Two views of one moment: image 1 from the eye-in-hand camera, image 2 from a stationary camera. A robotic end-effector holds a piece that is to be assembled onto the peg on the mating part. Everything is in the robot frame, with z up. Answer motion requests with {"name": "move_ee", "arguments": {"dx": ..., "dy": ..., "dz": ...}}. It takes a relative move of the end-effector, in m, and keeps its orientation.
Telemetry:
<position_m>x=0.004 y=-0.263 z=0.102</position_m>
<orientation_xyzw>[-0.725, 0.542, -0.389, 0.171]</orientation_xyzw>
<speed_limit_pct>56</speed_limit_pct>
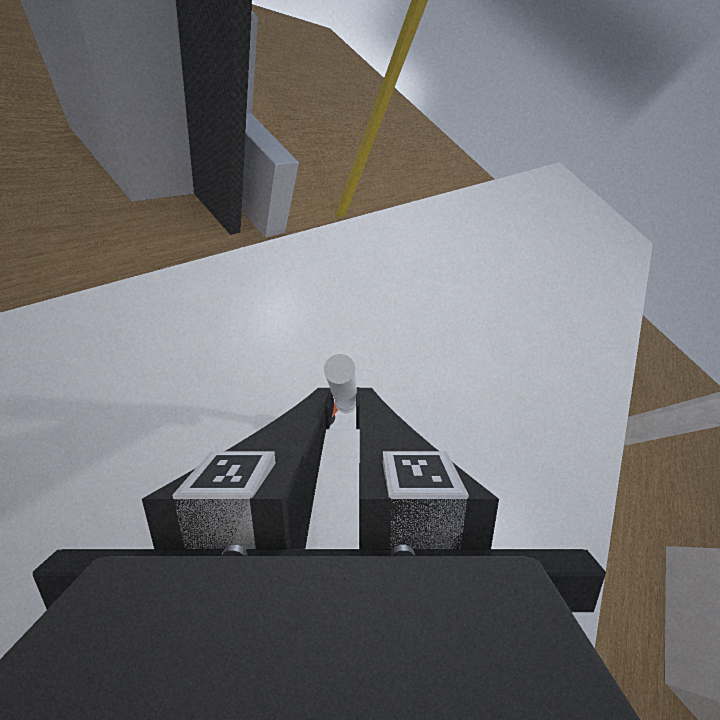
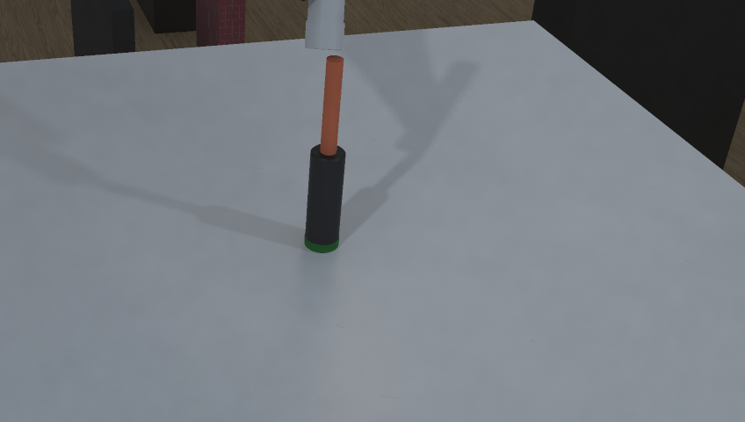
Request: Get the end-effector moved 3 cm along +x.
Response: {"name": "move_ee", "arguments": {"dx": 0.030, "dy": 0.000, "dz": 0.000}}
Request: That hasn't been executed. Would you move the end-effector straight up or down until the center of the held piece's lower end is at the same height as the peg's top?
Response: {"name": "move_ee", "arguments": {"dx": 0.000, "dy": 0.000, "dz": -0.003}}
